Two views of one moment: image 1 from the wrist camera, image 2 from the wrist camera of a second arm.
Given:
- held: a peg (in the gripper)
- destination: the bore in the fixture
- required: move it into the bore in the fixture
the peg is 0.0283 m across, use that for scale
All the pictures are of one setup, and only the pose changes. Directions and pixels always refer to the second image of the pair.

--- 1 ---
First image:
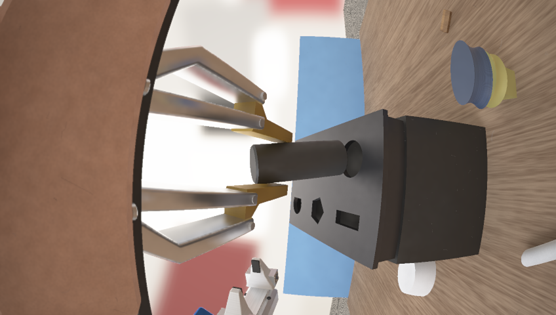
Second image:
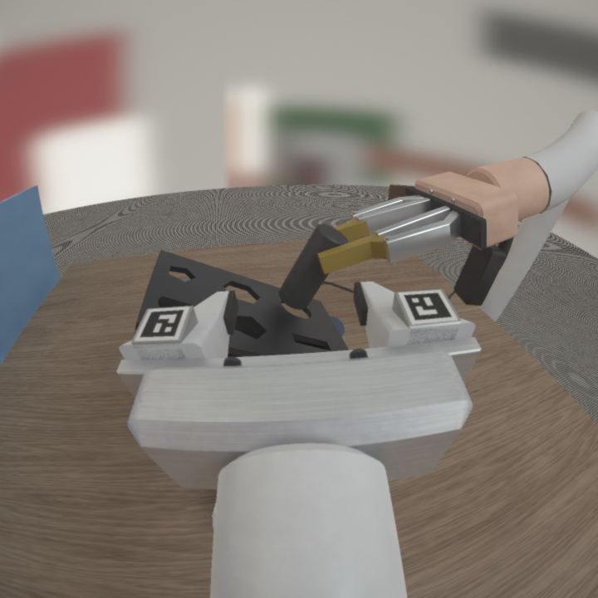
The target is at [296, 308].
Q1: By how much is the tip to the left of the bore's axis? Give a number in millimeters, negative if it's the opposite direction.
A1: 6.8
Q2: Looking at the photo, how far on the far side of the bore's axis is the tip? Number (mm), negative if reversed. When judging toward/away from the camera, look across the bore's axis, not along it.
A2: -2.4

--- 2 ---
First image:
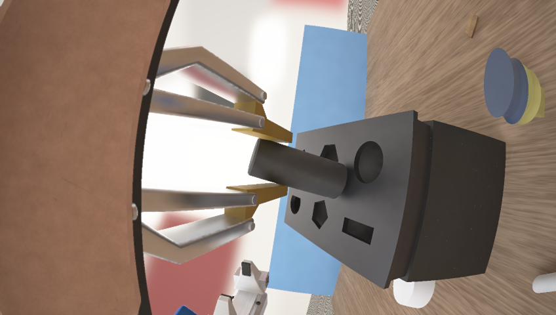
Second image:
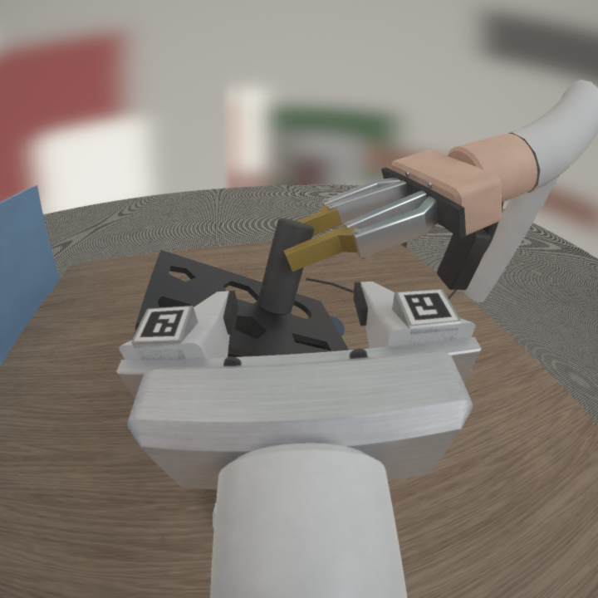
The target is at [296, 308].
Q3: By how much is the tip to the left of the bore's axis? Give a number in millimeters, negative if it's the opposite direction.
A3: 16.8
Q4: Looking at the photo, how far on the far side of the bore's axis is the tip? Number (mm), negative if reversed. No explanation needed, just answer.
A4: -26.7

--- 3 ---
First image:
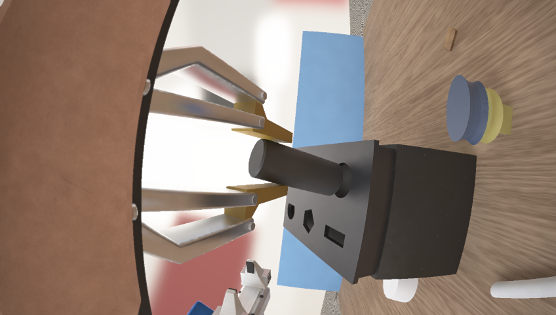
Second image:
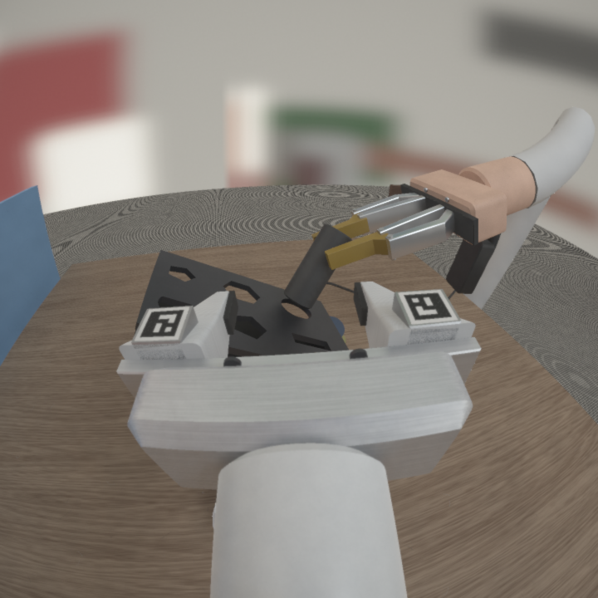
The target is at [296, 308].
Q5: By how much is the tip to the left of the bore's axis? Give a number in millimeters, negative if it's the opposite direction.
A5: 2.8
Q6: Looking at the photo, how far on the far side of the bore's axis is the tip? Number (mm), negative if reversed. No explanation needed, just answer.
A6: -1.4
